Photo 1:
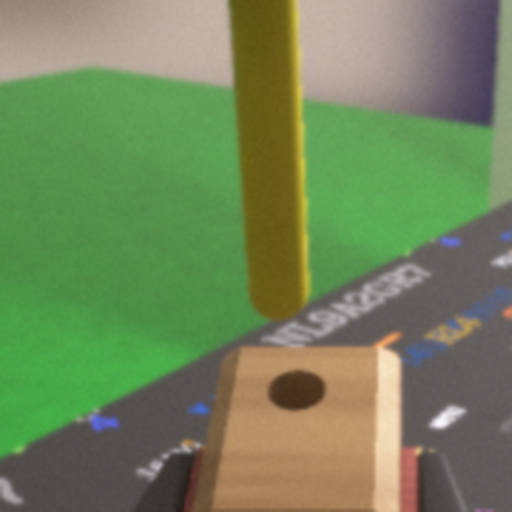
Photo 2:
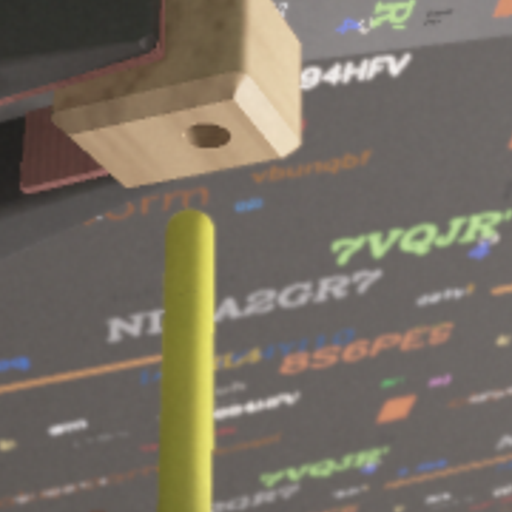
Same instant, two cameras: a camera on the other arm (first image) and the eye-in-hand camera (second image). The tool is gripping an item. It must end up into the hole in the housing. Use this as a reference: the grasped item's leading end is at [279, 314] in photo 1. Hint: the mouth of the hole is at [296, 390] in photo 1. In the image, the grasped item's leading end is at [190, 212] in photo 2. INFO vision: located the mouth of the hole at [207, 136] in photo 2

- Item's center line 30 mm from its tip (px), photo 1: [265, 42]
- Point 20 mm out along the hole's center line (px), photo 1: [287, 236]
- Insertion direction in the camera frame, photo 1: [0.00, 0.85, 0.52]
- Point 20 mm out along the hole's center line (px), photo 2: [200, 276]
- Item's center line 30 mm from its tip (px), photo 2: [185, 443]
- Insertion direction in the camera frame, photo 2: [0.02, -0.91, 0.41]
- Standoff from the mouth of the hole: 11 mm
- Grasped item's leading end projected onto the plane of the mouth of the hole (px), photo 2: [193, 134]
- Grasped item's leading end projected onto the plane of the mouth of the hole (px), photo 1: [285, 398]
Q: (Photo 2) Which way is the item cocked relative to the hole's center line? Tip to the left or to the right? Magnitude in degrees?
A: Left, 1°
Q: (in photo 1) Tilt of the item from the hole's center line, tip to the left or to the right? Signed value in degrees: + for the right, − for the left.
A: -1
